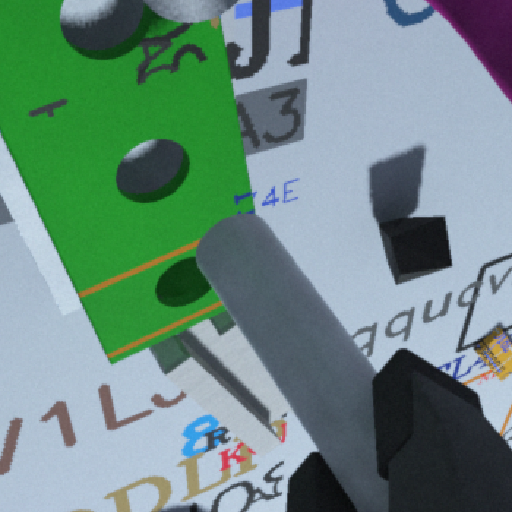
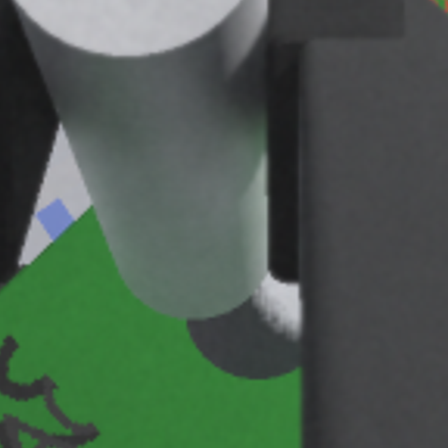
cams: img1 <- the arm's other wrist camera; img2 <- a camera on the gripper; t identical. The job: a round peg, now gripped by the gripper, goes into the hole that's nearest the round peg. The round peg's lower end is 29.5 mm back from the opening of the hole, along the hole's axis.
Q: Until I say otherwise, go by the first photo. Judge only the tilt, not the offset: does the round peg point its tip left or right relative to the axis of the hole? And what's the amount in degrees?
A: 1° right
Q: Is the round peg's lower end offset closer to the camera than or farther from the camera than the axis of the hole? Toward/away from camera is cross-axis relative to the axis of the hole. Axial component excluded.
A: Closer
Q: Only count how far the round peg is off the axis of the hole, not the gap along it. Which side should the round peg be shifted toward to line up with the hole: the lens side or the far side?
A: the far side
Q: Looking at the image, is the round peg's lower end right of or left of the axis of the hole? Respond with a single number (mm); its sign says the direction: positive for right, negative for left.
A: 4.3
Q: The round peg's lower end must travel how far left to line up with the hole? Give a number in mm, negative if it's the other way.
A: 4.3
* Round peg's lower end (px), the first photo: [233, 245]
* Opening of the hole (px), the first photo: [153, 171]
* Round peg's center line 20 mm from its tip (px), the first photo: [285, 319]
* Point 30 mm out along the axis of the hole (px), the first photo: [219, 266]
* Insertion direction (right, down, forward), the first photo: [-0.55, -0.67, 0.50]
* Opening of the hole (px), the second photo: [258, 303]
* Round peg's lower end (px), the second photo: [194, 237]
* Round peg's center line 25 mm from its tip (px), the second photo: [179, 165]
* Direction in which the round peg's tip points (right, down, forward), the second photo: [0.00, 0.36, 0.93]
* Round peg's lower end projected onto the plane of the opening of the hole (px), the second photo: [211, 301]
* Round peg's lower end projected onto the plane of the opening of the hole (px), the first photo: [166, 152]
